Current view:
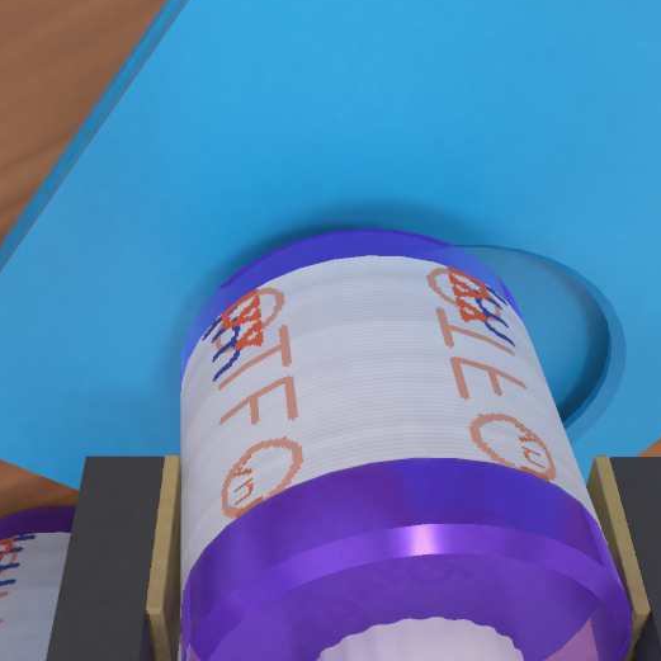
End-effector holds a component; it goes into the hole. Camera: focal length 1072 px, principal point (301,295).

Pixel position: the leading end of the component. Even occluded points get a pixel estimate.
(352,359)

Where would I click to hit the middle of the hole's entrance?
(453,378)

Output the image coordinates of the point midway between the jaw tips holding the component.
(383,496)

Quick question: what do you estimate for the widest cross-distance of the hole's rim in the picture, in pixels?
321 px

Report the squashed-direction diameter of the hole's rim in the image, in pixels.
220 px

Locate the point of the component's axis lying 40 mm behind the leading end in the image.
(393,586)

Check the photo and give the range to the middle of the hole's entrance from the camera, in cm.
17.7 cm

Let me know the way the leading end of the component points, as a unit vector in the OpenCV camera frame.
[-0.09, -0.64, 0.77]

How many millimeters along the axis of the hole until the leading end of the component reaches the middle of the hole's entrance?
9.0 mm

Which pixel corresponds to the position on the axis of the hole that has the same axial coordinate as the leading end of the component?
(460,419)

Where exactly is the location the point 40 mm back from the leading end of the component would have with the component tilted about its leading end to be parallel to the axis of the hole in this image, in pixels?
(370,593)

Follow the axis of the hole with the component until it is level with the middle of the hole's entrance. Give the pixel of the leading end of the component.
(349,318)

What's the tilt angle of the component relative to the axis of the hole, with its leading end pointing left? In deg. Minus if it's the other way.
4

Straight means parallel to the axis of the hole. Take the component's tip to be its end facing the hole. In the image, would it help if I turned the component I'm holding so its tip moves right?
Yes

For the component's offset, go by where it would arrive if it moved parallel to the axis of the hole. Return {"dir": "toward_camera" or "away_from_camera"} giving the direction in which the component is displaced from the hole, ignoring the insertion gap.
{"dir": "toward_camera"}

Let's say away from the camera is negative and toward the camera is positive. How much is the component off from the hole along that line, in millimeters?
+16.1 mm

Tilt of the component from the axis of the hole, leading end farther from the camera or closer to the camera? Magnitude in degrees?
Farther, 1 deg
